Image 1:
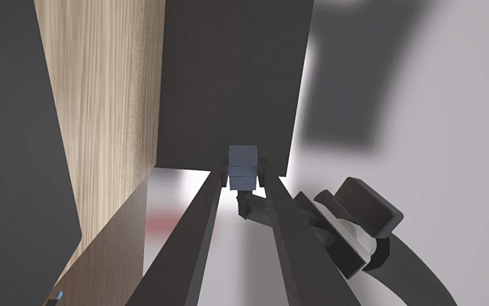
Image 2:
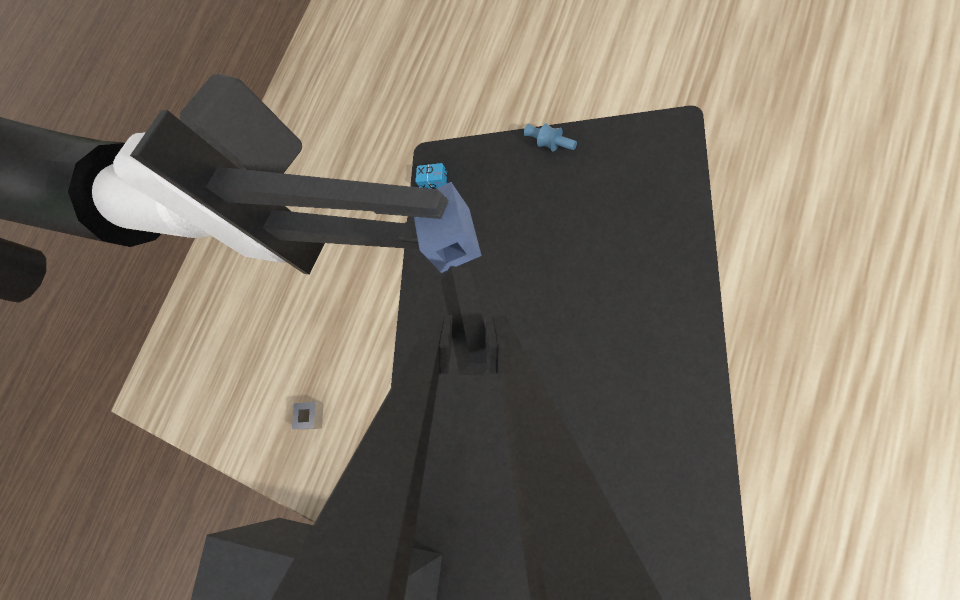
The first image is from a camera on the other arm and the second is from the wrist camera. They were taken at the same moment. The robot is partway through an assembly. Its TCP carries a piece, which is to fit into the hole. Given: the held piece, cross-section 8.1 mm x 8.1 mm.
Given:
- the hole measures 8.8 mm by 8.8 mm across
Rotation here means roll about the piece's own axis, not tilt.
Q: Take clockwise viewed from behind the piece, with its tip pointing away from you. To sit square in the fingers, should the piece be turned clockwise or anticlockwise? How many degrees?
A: anticlockwise, 28.1°
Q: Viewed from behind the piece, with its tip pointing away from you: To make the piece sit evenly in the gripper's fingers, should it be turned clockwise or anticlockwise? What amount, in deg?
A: anticlockwise, 28.1°
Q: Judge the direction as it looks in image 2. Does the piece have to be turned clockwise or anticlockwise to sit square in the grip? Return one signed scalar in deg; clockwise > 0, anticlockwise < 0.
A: -28.1
